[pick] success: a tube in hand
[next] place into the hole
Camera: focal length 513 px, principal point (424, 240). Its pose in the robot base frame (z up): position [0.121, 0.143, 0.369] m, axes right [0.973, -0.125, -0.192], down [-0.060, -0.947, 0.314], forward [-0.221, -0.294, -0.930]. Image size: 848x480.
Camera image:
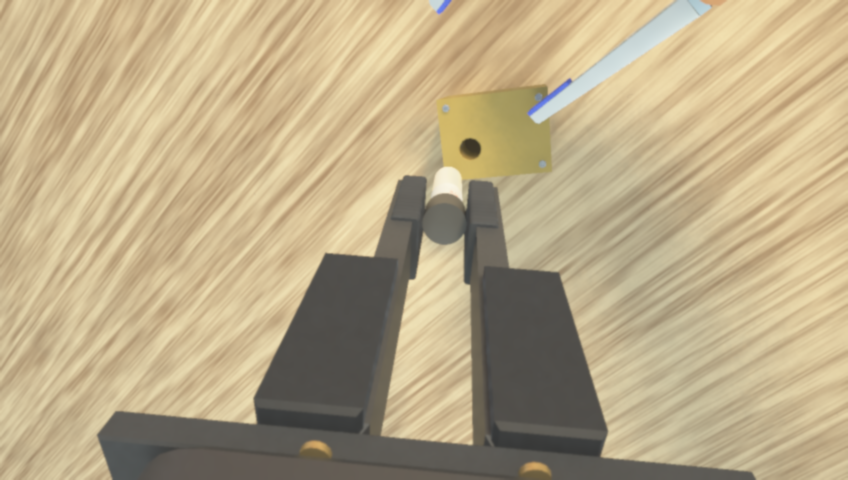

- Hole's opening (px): (470, 149)
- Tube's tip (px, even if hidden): (448, 179)
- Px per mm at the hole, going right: 1.6
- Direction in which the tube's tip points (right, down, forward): [0.06, -0.34, 0.94]
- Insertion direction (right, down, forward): [0.19, -0.31, 0.93]
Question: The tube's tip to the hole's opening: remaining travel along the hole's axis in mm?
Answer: Unclear from nearly end-on: probably 81 to 115 mm. A side view would help.
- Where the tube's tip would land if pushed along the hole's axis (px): (468, 151)
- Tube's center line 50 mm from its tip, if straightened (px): (428, 206)
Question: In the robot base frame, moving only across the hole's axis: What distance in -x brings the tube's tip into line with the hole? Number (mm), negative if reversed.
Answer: -1.2
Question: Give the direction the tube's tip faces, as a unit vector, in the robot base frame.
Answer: [-0.13, 0.04, -0.99]
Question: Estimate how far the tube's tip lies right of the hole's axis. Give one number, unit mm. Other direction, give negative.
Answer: -1.1
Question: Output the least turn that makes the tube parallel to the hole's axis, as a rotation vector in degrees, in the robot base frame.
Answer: [-2, -7, 0]
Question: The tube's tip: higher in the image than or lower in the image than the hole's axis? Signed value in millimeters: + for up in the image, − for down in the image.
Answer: -1.5
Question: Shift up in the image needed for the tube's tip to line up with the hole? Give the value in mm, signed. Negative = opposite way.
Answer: 1.5
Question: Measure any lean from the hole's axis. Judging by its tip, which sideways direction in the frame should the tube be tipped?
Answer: Right
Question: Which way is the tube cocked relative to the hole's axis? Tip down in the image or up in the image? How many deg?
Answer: Up, 1°
